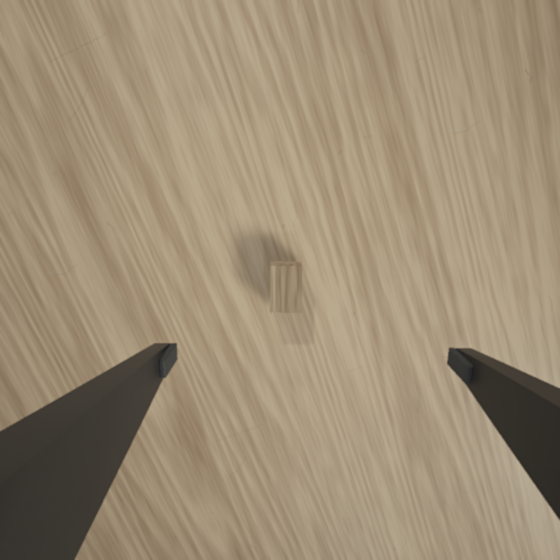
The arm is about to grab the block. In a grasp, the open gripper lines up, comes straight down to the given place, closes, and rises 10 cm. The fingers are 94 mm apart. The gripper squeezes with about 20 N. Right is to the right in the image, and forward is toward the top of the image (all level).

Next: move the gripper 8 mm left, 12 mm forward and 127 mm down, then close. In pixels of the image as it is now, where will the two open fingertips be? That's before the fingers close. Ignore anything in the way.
[216, 256] and [357, 258]

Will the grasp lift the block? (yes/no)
no

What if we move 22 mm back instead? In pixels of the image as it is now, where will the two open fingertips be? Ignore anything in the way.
[181, 406] and [441, 411]

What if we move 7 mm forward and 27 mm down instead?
[194, 308] and [421, 312]

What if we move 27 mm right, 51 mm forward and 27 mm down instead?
[257, 200] and [500, 203]

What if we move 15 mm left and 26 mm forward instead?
[128, 278] and [409, 283]
